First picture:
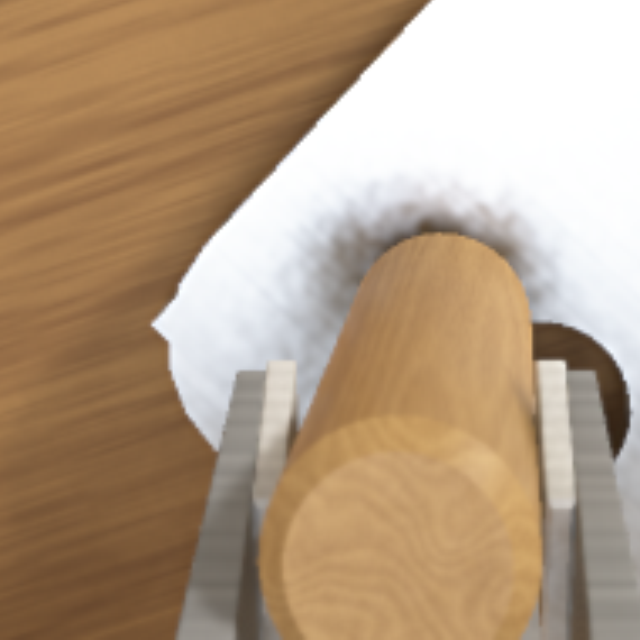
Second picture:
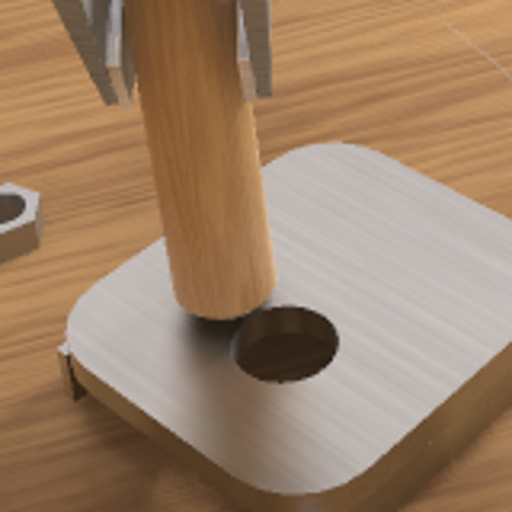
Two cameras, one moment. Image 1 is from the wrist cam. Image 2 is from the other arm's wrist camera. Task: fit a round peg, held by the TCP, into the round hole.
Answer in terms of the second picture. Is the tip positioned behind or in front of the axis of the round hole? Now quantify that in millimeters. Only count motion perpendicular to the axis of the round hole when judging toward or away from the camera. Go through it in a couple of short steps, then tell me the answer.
The second picture: tip at [226, 291], round hole at [285, 343]
The first picture: tip at [441, 319], round hole at [542, 410]
Let g be the gap along the axis, d the offset away from the second picture's camera, and s the offset to the right in the second picture
s ≈ -10.1 mm
In the second picture it looks 11.0 mm out along the axis: 0.72 g + 0.69 d + 0.01 s = 11.0
In the first picture it looks -11.4 mm out along the axis: 0.29 g - 0.95 d + 0.03 s = -11.4
Solving: g = 3.3 mm, d = 12.7 mm
=> Behind, 12.7 mm

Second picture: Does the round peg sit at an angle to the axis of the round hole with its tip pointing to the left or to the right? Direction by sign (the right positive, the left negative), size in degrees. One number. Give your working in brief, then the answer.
Tip at [226, 291]
50 mm back along its center line: [191, 75]
If it were straight, that would be at [199, 82]
The difference has a component of 7.4 px to the left
At about 5.5 px/mm, that's 7.4 / 5.5 = 1.3 mm
Its back end leans asin(1.3 / 50) = 1° that way, so its tip points to the right
=> 1

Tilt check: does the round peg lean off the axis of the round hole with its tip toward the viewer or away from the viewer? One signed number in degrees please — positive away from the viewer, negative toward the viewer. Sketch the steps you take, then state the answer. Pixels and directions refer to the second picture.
If it were straight, the round peg would be seen about 48° from end-on
It's seen about 51° from end-on
Its back end leans 51 - 48 = 3° away from the viewer, so its tip points toward the viewer
=> -3
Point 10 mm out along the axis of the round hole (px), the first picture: [546, 438]
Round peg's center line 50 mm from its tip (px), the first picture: [420, 440]
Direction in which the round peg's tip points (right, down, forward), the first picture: [0.04, 0.05, 1.00]
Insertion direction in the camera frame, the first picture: [0.01, 0.00, 1.00]
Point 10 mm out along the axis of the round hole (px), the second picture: [280, 303]
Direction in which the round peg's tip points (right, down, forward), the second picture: [0.12, 0.89, 0.44]
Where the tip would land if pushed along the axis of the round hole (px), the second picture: [227, 304]
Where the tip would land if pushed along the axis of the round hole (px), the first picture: [442, 312]

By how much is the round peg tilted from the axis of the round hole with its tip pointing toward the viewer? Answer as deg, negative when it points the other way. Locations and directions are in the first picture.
-3

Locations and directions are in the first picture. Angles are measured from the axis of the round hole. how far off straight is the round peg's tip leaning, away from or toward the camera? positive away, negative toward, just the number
+3°

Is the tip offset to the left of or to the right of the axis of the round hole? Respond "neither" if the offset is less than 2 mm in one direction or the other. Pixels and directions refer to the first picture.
Left

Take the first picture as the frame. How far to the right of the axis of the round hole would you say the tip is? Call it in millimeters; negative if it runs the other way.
-10.6

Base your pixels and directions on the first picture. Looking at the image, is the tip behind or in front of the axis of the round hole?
In front

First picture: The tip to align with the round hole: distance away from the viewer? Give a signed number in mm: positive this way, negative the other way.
12.2
